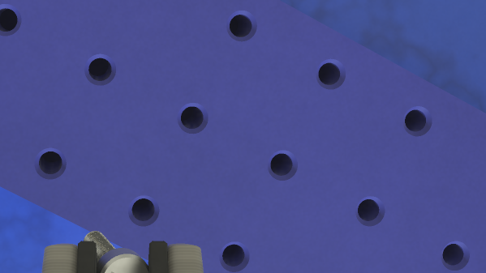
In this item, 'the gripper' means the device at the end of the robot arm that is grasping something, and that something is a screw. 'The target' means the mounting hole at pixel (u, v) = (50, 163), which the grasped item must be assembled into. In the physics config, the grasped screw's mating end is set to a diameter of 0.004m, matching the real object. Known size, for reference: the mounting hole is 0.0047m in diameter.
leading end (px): (94, 242)
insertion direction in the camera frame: [-0.09, -0.03, 1.00]
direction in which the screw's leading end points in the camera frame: [-0.25, 0.03, 0.97]
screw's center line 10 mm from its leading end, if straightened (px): (96, 263)
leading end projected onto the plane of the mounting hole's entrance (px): (89, 201)
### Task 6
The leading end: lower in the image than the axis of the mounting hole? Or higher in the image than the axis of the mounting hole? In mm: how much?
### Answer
8.0 mm lower
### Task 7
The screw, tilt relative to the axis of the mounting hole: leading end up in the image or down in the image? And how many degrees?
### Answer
4 degrees down
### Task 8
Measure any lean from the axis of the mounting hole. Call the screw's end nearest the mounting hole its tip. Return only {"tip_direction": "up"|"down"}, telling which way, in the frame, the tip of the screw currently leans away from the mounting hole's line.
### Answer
{"tip_direction": "down"}
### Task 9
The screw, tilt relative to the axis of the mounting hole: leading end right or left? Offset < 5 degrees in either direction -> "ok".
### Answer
left
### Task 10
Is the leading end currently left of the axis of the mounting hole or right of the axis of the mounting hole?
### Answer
right
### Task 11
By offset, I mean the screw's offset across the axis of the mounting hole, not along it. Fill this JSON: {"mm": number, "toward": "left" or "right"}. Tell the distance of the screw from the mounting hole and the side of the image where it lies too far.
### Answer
{"mm": 7.9, "toward": "right"}
